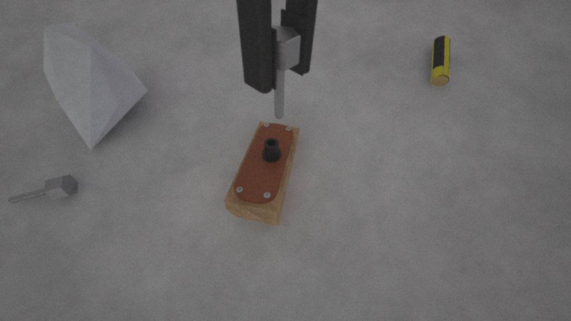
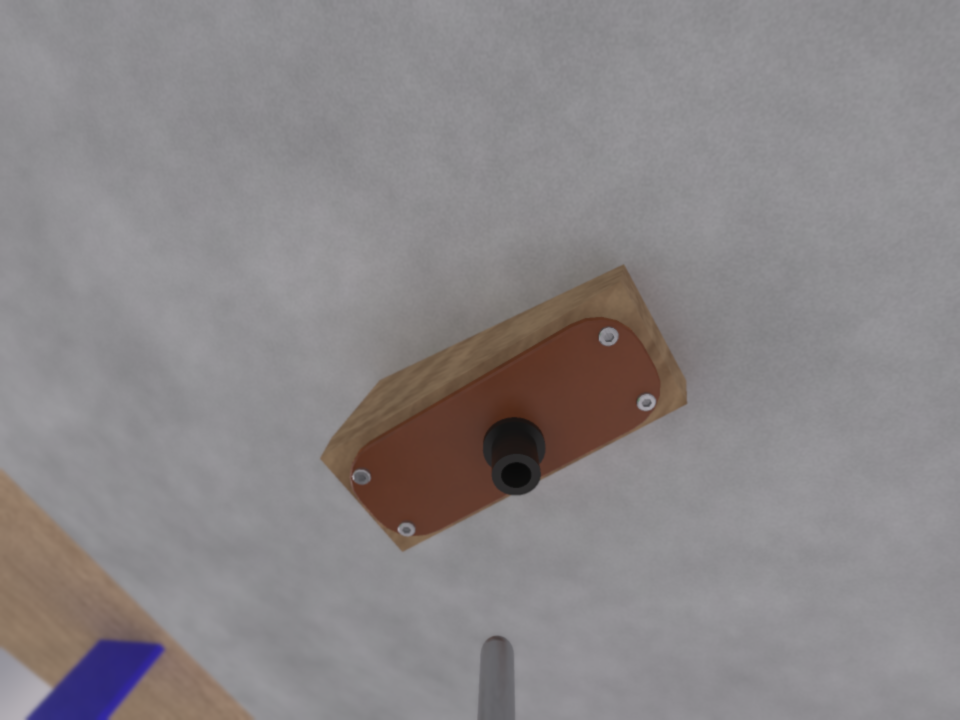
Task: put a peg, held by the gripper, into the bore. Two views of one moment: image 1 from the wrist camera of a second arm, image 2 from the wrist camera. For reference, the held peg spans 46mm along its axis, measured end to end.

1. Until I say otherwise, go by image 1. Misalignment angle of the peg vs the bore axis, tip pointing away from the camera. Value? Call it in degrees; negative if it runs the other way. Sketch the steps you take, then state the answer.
Tip at (279, 117)
30 mm back along its center line: (279, 67)
If it were straight, that would be at (280, 67)
The difference has a component of 0.6 px nearer to the camera
At about 1.03 px/mm, that's 0.6 / 1.03 = 0.6 mm
Its back end leans asin(0.6 / 30) = 1° that way, so its tip points further from the camera
Answer: 1
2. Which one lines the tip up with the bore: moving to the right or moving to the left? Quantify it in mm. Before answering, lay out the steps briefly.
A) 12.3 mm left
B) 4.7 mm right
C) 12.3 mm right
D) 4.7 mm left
Tip at (279, 117), bore at (271, 142)
Gap along the axis ≈ 30.4 mm
Pushed straight in, it lands at (278, 154)
Its miss has a component of 6.9 px to the right
Scale that way ≈ 1.48 px/mm
Offset = 6.9 / 1.48 = 4.7 mm
Answer: D
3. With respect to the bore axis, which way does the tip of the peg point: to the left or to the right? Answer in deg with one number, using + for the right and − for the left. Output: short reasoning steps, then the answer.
Tip at (279, 117)
30 mm back along its center line: (279, 67)
If it were straight, that would be at (280, 67)
The difference has a component of 1.1 px to the left
At about 2.11 px/mm, that's 1.1 / 2.11 = 0.5 mm
Its back end leans asin(0.5 / 30) = 1° that way, so its tip points to the right
Answer: 1
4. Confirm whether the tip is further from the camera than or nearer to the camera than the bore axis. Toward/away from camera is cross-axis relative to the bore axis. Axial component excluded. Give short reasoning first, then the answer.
Image 1: tip at (279, 117), bore at (271, 142)
Image 2: tip at (497, 639), bore at (516, 475)
Let g be the gap along the axis, d the offset away from image 1's camera, and s the offset to the right in image 1
s ≈ 4.6 mm
In image 1 it looks 14.3 mm out along the axis: 0.72 g + 0.7 d - 0.01 s = 14.3
In image 2 it looks 25.9 mm out along the axis: 0.56 g - 0.54 d + 0.62 s = 25.9
Solving: g = 30.6 mm, d = -11.0 mm
Answer: nearer
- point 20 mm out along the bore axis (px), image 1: (271, 120)
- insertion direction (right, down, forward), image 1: [-0.04, 0.67, 0.74]
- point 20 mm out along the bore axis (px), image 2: (521, 541)
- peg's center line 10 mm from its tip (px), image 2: (496, 699)
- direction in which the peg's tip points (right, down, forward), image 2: [0.03, -0.38, 0.93]
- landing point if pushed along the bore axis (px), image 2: (495, 518)
